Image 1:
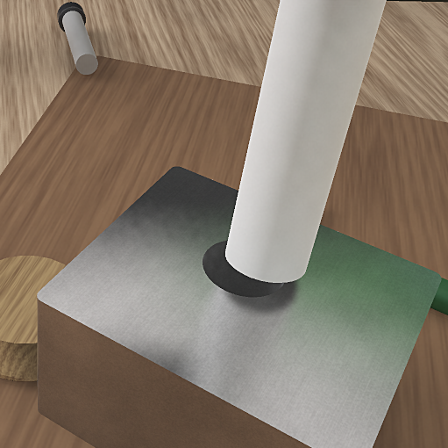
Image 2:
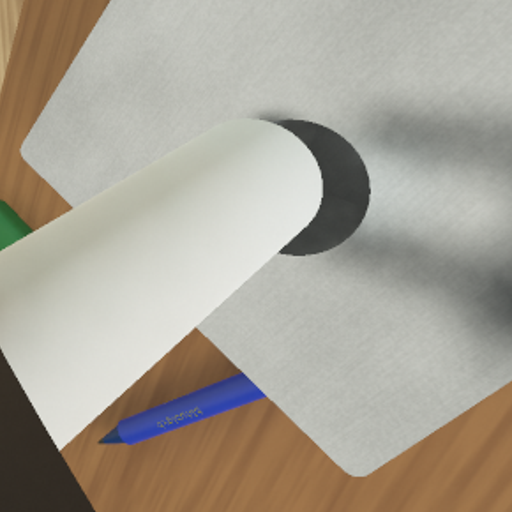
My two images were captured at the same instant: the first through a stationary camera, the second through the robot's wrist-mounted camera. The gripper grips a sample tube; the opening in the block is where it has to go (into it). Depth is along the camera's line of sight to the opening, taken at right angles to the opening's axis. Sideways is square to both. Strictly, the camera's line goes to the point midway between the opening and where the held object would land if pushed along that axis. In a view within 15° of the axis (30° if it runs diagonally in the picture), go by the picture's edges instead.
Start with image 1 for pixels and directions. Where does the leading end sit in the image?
(264, 262)
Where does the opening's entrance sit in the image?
(244, 267)
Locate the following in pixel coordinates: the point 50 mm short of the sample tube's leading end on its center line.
(299, 127)
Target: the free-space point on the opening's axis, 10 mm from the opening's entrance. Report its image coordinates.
(249, 246)
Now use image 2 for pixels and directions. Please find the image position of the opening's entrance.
(289, 188)
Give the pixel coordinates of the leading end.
(252, 179)
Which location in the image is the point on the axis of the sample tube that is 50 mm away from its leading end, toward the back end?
(130, 268)
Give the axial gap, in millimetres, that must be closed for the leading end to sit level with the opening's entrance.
4.3 mm
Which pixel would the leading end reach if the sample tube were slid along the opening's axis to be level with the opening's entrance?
(260, 176)
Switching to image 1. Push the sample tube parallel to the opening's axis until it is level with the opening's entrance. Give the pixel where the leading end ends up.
(262, 271)
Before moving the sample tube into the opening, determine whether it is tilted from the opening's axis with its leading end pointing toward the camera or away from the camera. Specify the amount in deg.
Toward, 10°
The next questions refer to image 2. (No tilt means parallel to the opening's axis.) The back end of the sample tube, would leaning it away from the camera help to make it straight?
No
